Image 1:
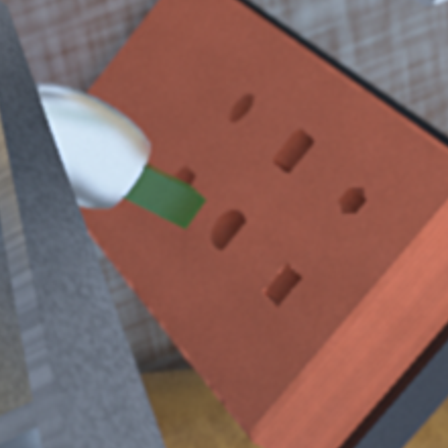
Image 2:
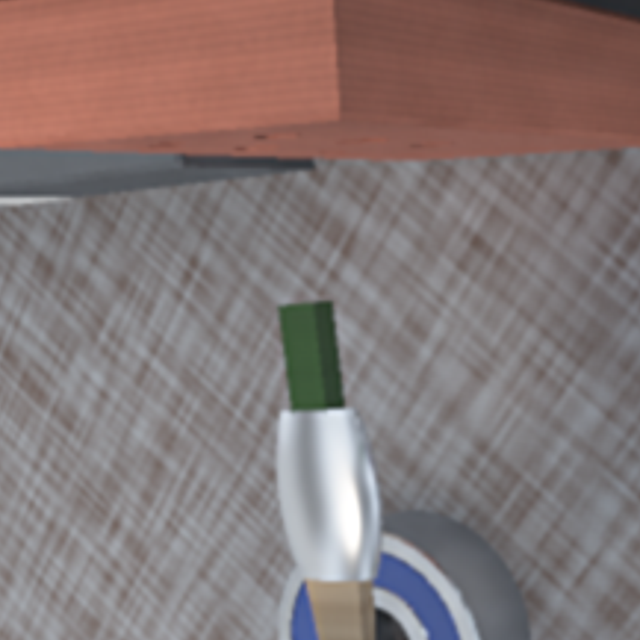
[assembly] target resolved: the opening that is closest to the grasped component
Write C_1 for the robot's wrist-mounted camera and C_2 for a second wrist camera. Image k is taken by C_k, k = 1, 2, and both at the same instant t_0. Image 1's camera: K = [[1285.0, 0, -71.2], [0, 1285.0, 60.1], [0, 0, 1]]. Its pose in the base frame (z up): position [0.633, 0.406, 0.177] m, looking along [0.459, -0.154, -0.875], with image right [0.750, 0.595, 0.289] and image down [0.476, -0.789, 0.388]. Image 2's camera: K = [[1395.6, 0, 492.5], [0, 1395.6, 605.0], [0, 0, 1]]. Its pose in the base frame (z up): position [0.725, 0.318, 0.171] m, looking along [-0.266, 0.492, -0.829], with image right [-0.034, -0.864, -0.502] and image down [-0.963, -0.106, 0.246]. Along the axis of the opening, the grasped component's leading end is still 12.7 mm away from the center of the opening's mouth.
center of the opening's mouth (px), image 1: (282, 284)
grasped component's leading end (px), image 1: (190, 208)
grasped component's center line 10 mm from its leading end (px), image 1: (118, 171)
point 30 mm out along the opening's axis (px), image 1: (78, 155)
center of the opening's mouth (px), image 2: (276, 136)
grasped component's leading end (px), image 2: (305, 302)
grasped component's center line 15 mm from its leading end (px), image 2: (327, 484)
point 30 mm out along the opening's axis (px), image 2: (303, 518)
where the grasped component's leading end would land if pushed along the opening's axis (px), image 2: (294, 138)
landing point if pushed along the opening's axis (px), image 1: (270, 260)
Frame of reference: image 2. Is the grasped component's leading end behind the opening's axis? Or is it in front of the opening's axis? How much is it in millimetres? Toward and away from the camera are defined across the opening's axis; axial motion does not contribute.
3.3 mm behind
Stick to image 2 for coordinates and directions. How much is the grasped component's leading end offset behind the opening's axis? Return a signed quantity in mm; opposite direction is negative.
+3.3
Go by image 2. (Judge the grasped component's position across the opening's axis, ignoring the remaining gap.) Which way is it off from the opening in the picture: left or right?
Right
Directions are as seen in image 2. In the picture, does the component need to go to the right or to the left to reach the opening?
It needs to go to the left.
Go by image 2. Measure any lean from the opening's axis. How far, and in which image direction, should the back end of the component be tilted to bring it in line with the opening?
3° to the left
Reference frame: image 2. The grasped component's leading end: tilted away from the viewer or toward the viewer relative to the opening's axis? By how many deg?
3° away
